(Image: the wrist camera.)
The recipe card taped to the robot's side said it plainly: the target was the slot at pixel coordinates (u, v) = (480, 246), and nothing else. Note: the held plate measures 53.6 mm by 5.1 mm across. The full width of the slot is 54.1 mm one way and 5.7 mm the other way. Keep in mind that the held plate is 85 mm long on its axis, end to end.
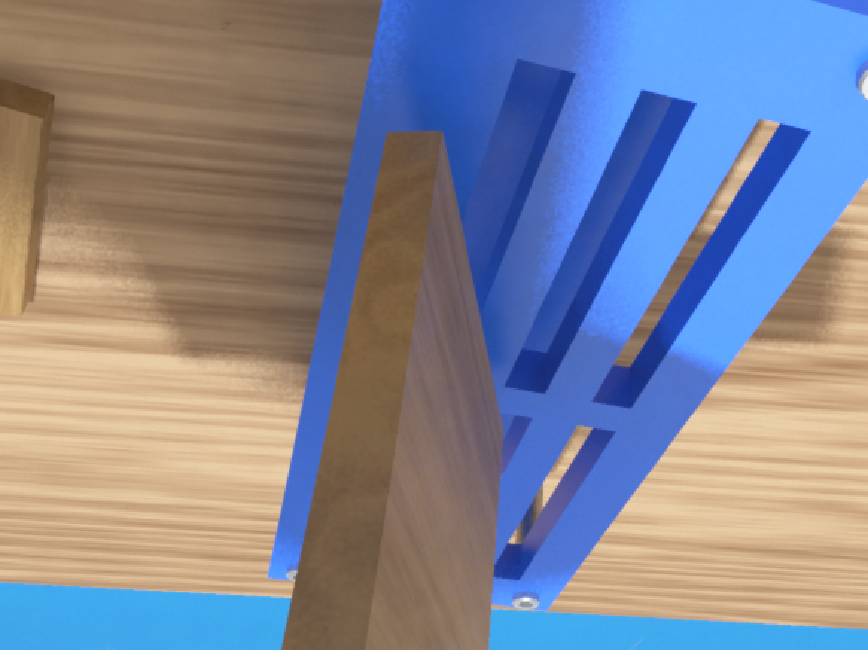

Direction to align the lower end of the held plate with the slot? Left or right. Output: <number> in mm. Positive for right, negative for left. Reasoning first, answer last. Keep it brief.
Tip at [455, 306], slot at [480, 246]
Gap along the axis ≈ 4.9 mm
Pushed straight in, it lands at [459, 272]
Its miss has a component of 18.7 px left
Scale that way ≈ 8.91 px/mm
Offset = 18.7 / 8.91 = 2.1 mm
Final answer: 2.1
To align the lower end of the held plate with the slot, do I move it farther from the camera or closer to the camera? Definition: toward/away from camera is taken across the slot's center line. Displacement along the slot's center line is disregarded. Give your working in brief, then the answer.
Tip at [455, 306], slot at [480, 246]
Gap along the axis ≈ 4.9 mm
Pushed straight in, it lands at [459, 272]
Its miss has a component of 27.4 px farther from the camera
Scale that way ≈ 5.61 px/mm
Offset = 27.4 / 5.61 = 4.9 mm
Final answer: Closer
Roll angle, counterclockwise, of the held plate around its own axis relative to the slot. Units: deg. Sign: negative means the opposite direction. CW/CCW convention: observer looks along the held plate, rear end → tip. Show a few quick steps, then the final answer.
Across its tip, its midline runs from [432, 306] to [478, 305]
Matched to the slot, that would run from [432, 301] to [478, 310]
So it's rolled about 20° counterclockwise
Final answer: 20
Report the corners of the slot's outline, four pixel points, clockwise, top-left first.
[517, 58], [576, 73], [455, 378], [412, 371]
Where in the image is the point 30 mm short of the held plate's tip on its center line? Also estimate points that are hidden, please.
[424, 570]
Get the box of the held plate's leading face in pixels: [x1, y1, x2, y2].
[387, 129, 503, 430]
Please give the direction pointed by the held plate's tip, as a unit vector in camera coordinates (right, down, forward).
[0.00, -0.73, 0.68]
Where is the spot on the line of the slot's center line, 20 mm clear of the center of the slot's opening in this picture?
[465, 402]
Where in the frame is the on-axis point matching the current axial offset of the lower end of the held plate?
[477, 281]
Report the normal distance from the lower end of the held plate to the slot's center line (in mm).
5.3 mm
